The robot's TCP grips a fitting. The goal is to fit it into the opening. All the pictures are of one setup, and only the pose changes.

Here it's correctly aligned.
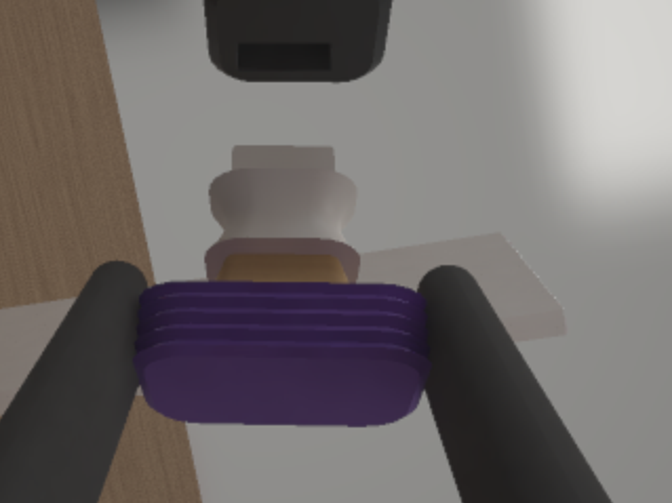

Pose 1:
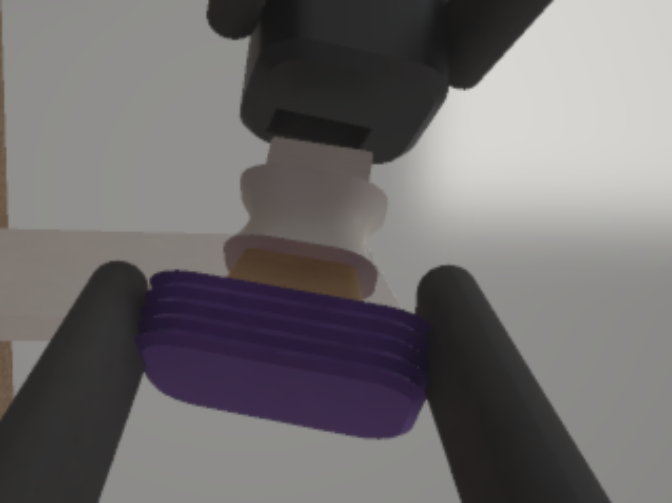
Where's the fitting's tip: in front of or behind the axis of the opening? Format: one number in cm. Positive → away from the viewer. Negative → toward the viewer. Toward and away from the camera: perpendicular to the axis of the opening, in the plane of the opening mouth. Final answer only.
-0.48

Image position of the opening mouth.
(318, 130)

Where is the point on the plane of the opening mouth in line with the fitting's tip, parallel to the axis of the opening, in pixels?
(324, 115)

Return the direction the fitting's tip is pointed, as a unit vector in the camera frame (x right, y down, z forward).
[0.20, -0.85, 0.49]

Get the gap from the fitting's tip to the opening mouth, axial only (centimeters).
0.86

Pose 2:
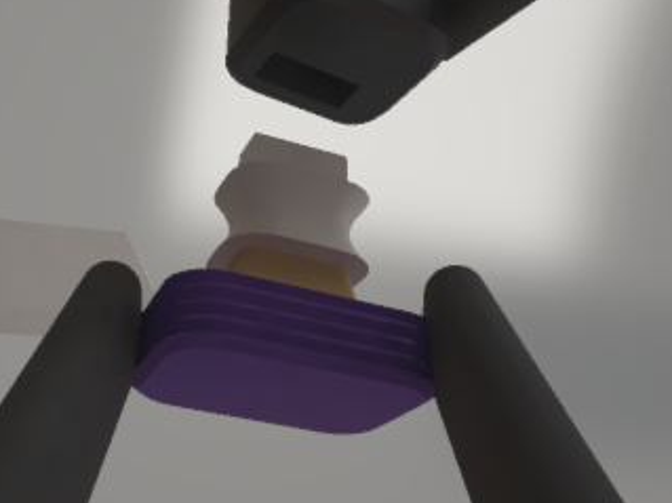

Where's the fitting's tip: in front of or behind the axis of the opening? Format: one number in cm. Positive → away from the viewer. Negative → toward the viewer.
+0.41

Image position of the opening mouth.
(306, 81)

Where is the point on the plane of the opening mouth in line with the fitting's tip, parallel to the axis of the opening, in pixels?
(293, 96)

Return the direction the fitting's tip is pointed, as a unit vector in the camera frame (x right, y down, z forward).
[0.08, -0.85, 0.51]

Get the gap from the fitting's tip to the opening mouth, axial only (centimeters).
1.26

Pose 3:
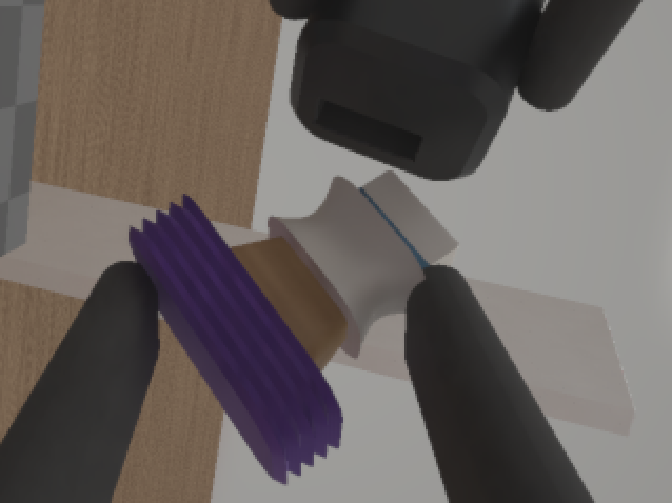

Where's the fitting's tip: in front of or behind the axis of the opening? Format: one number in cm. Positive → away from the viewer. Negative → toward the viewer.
+0.58

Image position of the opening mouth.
(366, 130)

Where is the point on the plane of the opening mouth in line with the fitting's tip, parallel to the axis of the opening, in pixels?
(436, 179)

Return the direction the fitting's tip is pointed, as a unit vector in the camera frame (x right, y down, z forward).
[0.83, -0.50, 0.24]

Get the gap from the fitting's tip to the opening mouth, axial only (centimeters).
0.76
